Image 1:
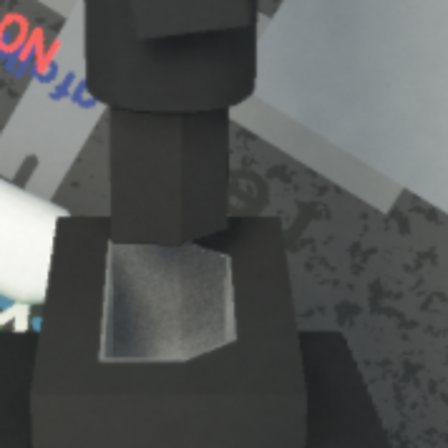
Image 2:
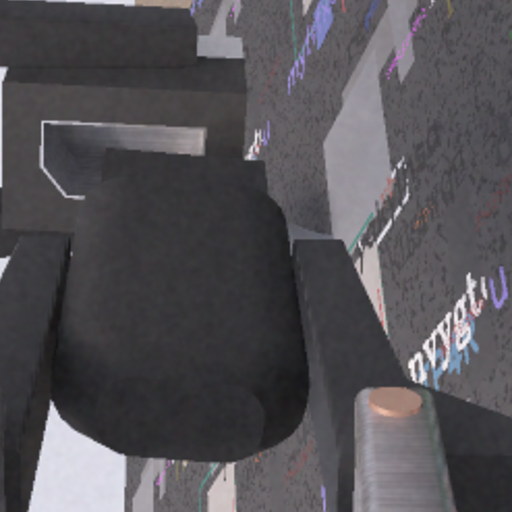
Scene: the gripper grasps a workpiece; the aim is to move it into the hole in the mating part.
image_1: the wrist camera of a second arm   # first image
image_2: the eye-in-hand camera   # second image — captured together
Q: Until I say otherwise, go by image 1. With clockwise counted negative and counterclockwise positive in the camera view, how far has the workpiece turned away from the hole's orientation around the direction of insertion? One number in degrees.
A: -2°
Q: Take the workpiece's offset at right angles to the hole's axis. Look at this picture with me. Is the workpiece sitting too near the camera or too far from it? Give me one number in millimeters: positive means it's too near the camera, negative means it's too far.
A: -8.5 mm
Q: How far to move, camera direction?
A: 8.5 mm toward the camera.
